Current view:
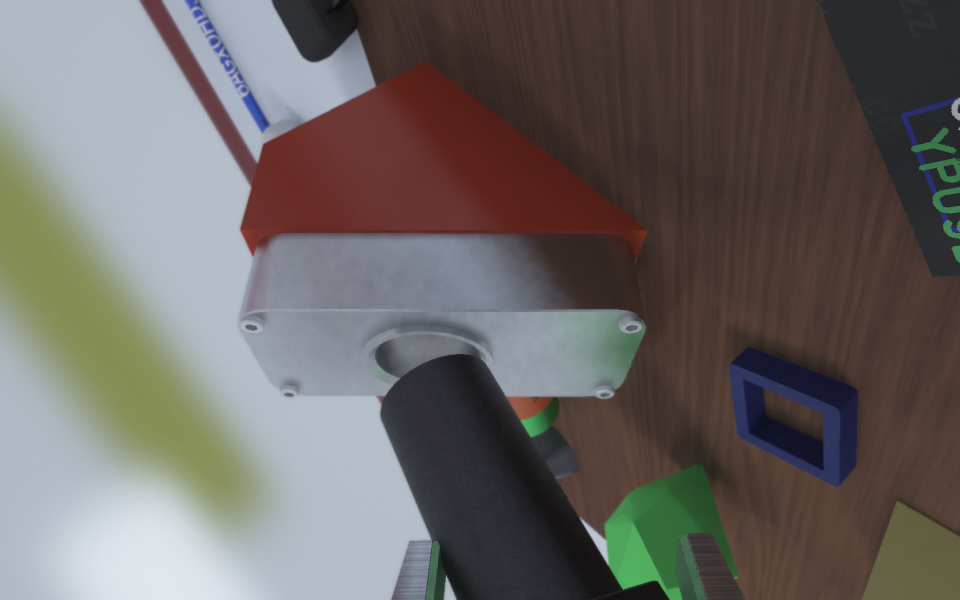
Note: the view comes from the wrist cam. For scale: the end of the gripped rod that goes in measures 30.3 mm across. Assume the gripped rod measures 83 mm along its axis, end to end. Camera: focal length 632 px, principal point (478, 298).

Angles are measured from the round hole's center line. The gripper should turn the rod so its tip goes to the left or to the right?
So the tip goes to the right.
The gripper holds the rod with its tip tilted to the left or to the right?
The tip is tilted to the left.
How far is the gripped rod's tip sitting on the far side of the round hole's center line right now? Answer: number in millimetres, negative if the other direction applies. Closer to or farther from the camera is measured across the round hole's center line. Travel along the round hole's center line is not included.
-17.5
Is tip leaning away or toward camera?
away
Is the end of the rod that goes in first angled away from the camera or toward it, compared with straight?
away
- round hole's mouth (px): (427, 365)
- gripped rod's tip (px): (436, 396)
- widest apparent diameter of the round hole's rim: 106 px
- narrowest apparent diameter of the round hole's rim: 50 px
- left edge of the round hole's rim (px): (374, 363)
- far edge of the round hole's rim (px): (427, 388)
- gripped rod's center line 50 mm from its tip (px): (529, 577)
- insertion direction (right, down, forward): [0.00, -0.83, 0.56]
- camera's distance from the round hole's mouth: 18.8 cm
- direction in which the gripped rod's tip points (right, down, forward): [-0.42, -0.64, 0.64]
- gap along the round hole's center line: 18.3 mm
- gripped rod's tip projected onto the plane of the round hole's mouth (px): (439, 335)
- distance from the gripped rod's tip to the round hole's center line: 17.7 mm
